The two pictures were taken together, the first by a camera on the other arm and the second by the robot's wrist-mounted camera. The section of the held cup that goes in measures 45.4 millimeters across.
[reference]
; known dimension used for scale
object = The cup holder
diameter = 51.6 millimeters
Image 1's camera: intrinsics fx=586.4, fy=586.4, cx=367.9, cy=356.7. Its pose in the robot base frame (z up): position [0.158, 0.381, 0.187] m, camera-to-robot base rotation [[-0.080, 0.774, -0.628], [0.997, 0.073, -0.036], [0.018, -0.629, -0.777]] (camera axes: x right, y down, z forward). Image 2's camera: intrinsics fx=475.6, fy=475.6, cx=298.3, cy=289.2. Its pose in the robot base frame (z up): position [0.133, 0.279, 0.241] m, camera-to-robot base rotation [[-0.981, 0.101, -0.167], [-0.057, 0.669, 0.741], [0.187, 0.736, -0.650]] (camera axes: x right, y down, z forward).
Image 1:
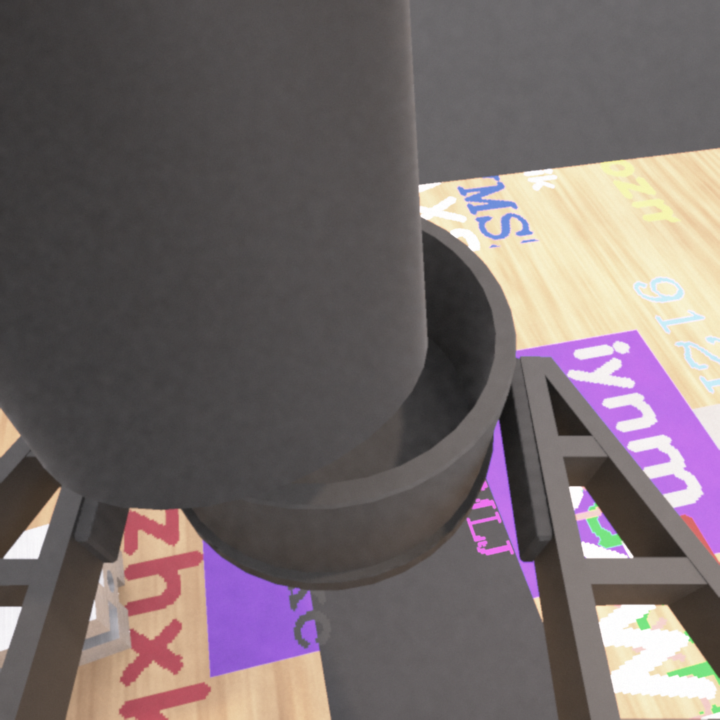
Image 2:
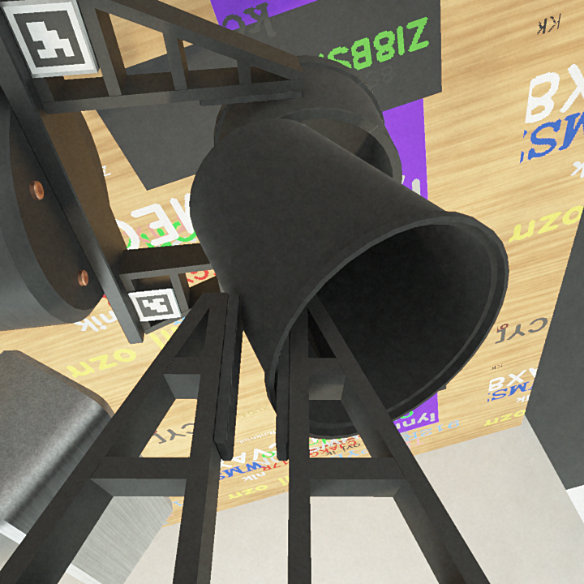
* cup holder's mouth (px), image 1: (320, 321)
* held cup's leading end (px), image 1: (235, 356)
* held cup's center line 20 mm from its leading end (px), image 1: (180, 192)
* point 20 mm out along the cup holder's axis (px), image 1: (311, 216)
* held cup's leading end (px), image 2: (268, 199)
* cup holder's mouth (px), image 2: (312, 195)
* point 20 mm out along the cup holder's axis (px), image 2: (323, 237)
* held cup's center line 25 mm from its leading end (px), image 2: (306, 242)
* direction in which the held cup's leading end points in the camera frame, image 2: [-0.43, -0.56, 0.71]
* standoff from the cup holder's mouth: 11.3 mm
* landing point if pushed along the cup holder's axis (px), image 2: (264, 176)
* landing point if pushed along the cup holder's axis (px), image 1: (250, 406)
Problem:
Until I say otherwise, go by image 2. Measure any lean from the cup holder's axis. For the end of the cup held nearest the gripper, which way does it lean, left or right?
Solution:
right
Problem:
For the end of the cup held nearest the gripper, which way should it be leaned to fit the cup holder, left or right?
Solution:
left
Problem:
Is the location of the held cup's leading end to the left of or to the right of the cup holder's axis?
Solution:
left
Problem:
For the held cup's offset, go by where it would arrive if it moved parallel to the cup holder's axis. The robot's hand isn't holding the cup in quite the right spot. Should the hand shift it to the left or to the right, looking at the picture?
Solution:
It should shift it to the right.
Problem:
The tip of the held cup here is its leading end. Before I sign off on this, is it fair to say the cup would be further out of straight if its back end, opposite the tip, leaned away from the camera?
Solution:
No
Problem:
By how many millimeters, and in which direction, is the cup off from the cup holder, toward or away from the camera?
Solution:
10.6 mm toward the camera
